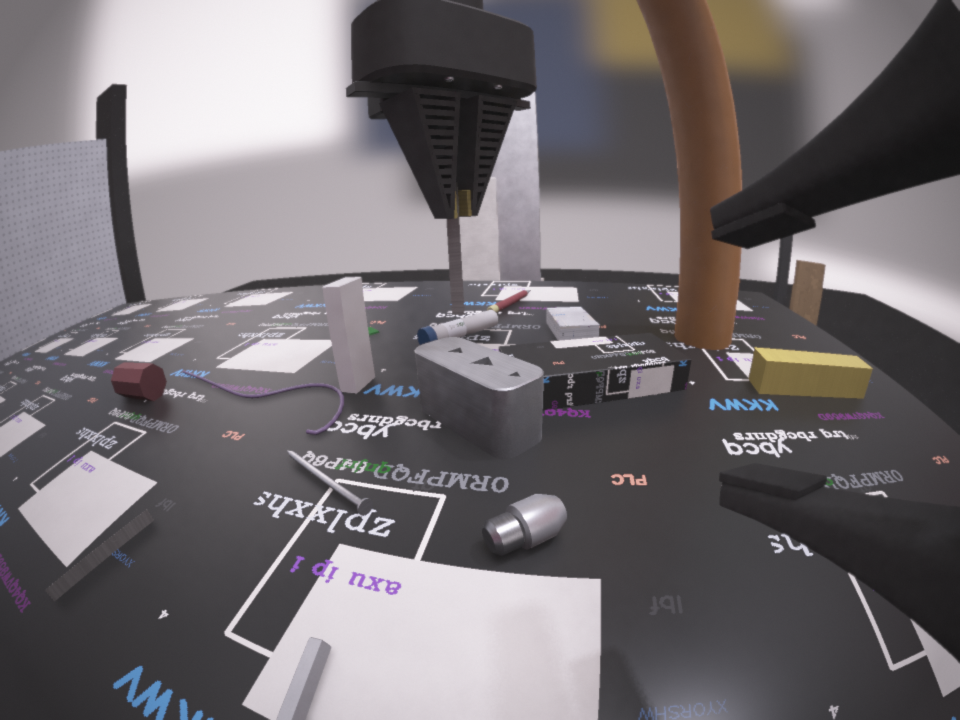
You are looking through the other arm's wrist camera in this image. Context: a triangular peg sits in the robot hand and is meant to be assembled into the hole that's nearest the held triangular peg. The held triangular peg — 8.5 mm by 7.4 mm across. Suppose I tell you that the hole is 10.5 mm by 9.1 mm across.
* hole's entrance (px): (456, 350)
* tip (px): (459, 314)
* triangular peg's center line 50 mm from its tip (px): (455, 233)
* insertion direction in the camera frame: [0.04, 0.92, 0.38]
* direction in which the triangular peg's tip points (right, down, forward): [0.05, 0.96, 0.29]
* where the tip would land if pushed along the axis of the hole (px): (462, 349)
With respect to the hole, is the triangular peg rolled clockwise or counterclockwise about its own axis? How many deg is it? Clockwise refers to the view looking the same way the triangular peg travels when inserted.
Hard to tell from this view: probably between 15° clockwise and 20° counterclockwise. A closer look or another angle would help.
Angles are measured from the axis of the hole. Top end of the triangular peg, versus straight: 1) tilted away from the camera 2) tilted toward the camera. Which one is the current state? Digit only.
1
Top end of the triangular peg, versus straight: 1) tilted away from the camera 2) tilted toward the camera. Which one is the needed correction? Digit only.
2
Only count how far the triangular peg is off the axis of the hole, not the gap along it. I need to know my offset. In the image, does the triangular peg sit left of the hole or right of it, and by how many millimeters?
Right of it, 3.4 mm
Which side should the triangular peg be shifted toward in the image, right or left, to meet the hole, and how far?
Left, 3.4 mm
